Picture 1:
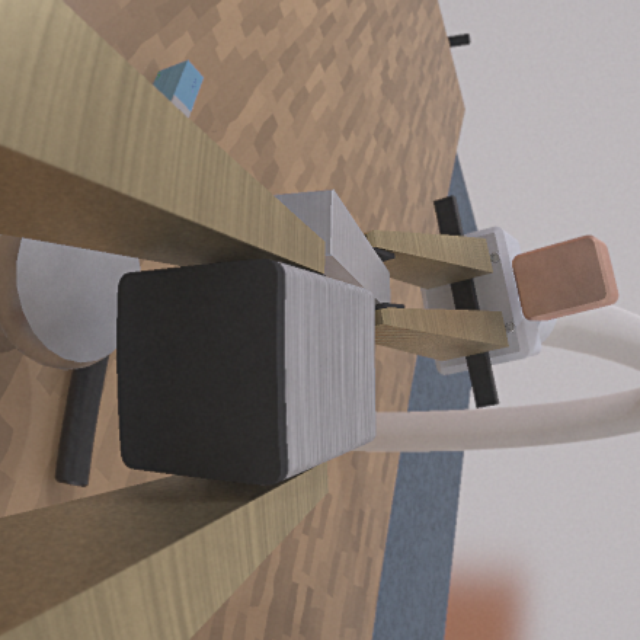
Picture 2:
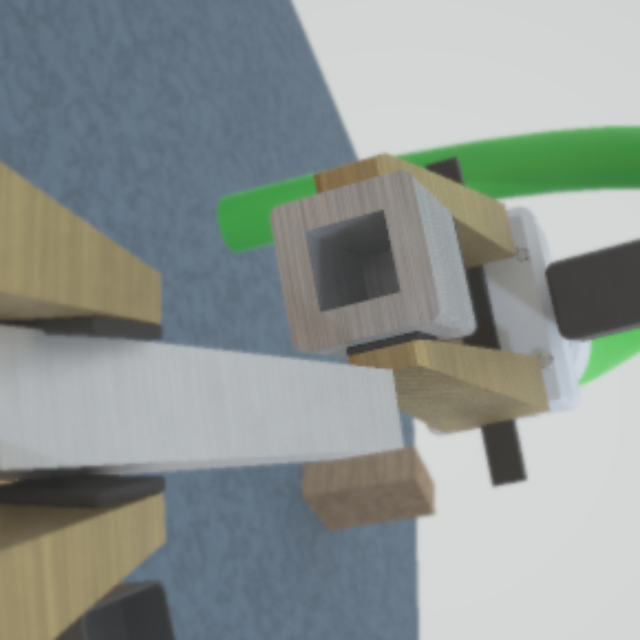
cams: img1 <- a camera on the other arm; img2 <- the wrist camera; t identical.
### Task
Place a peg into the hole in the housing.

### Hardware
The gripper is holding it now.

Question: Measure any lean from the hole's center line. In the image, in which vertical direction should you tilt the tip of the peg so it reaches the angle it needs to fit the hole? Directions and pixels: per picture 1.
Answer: Down
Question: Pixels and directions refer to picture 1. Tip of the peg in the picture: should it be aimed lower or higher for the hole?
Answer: lower
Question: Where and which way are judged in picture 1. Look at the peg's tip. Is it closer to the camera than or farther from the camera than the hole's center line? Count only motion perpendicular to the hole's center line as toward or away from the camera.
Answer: farther
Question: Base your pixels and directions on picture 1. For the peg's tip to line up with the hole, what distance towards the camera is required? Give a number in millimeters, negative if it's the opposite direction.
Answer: 8.7
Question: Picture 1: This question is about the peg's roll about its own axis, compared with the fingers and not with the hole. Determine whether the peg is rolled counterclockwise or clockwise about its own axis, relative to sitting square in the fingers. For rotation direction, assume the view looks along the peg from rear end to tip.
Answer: counterclockwise
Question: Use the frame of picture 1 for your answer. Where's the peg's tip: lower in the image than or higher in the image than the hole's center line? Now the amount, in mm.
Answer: higher, 25.8 mm
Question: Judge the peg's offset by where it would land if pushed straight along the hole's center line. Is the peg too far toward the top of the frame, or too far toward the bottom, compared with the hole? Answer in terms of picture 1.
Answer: Too far toward the top
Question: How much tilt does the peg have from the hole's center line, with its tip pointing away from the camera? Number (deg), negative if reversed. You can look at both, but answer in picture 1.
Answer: -9
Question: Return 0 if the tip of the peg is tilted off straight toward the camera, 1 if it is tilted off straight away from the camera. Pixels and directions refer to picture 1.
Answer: 0
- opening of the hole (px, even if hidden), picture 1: [305, 366]
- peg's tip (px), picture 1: [299, 224]
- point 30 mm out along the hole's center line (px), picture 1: [362, 363]
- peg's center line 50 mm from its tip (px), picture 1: [351, 275]
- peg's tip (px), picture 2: [364, 415]
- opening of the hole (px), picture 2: [351, 261]
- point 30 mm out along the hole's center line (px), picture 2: [283, 229]
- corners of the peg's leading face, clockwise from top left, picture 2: [326, 384], [393, 370], [404, 448], [337, 459]
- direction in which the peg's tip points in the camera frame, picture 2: [0.44, 0.03, 0.90]
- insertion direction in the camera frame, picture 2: [0.26, 0.00, 0.96]
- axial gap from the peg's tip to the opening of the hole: 1.6 mm
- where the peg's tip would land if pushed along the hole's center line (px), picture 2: [367, 415]
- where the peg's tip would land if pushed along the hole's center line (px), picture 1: [295, 222]
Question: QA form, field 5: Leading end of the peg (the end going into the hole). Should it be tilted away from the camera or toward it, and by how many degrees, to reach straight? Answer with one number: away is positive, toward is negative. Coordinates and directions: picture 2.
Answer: 11°
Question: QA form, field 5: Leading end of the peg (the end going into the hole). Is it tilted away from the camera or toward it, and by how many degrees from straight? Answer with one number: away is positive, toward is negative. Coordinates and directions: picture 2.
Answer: -11°
